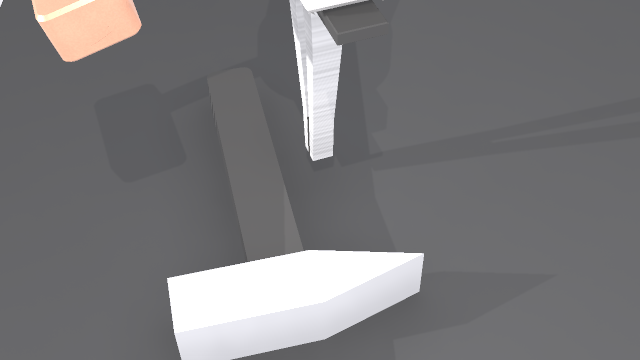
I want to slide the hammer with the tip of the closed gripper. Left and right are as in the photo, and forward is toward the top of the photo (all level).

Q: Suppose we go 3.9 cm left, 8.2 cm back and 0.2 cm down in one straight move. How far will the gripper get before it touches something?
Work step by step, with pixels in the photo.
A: Path of the gripper's tip: (319, 150) to (237, 275)
Height above the table: 1.6 cm to 1.3 cm
After 3.0 cm, a finger hits the hammer at (280, 172).
Answer: About 3.0 cm
